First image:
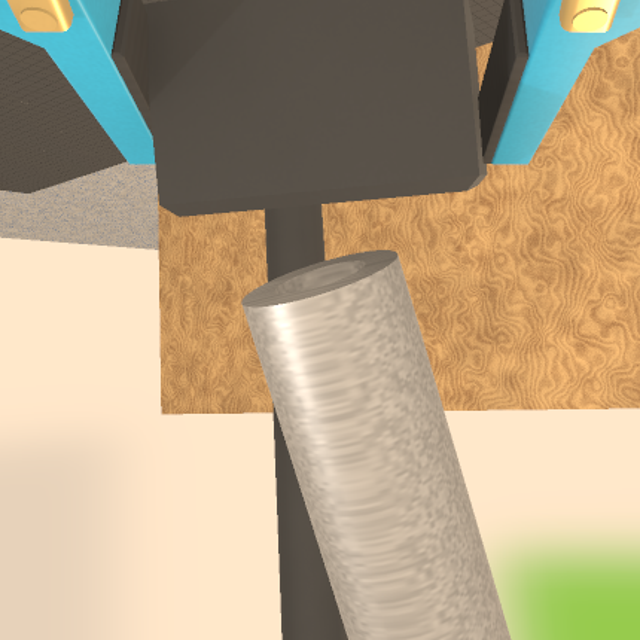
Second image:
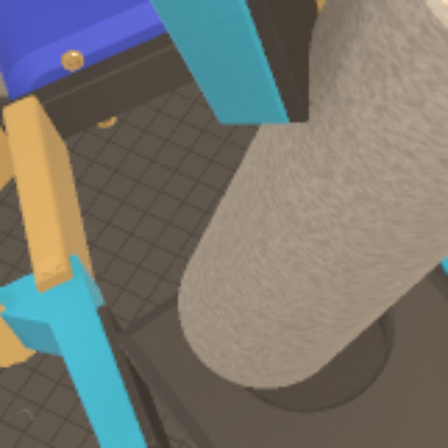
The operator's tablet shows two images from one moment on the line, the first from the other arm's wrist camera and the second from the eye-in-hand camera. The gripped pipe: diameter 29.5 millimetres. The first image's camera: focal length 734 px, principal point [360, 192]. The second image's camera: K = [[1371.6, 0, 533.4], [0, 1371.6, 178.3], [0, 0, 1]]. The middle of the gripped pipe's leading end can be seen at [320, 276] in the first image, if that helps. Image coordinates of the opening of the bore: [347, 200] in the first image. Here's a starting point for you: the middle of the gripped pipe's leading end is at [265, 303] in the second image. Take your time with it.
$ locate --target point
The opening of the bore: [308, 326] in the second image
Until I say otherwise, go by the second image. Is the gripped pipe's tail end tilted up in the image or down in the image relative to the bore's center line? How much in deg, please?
Up, 1°
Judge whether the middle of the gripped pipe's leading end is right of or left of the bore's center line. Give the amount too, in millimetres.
Left, 7.4 mm
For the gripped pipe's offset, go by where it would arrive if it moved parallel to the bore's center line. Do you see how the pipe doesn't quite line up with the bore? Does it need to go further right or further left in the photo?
It needs to go further right.
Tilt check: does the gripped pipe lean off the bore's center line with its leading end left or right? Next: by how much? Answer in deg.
Left, 12°
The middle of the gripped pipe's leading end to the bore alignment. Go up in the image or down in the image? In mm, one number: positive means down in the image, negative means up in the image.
0.7
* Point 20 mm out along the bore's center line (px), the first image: [357, 306]
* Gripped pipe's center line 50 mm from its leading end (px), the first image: [396, 527]
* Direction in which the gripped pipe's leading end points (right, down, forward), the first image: [-0.28, -0.95, -0.09]
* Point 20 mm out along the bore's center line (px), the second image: [308, 299]
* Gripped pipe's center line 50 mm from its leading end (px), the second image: [332, 217]
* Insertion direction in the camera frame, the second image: [-0.16, 0.33, 0.93]
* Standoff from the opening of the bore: 13.3 mm
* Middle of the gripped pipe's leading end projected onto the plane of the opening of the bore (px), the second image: [267, 321]
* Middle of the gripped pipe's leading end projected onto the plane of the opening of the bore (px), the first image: [313, 203]
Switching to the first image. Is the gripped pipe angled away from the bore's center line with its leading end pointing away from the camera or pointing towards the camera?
Towards
